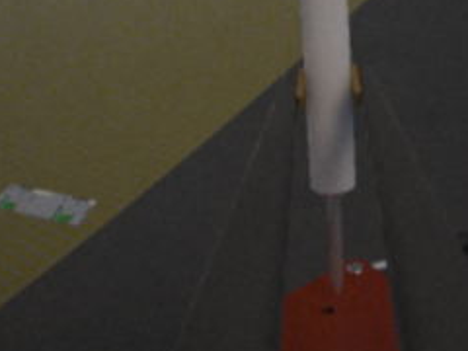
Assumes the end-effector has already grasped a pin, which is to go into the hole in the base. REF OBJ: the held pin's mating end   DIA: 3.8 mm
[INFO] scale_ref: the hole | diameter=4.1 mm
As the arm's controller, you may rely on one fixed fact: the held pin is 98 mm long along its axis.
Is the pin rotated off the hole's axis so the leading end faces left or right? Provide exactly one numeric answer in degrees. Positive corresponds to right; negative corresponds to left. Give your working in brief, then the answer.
Leading end at (337, 294)
50 mm back along its center line: (331, 147)
If it were straight, that would be at (328, 166)
The difference has a component of 4.6 px right
At about 3.73 px/mm, that's 4.6 / 3.73 = 1.2 mm
Its rear end leans asin(1.2 / 50) = 1° that way, so its leading end points left
Final answer: -1
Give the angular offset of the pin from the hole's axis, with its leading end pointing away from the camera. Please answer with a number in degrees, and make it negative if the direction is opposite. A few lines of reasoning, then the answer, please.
If it were straight, the pin would be seen about 42° from end-on
It's seen about 55° from end-on
Its rear end leans 55 - 42 = 13° farther from the camera, so its leading end points closer to the camera
Final answer: -13
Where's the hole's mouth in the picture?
(328, 309)
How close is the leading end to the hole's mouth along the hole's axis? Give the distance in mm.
4.0 mm
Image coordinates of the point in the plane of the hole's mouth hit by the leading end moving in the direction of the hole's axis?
(338, 302)
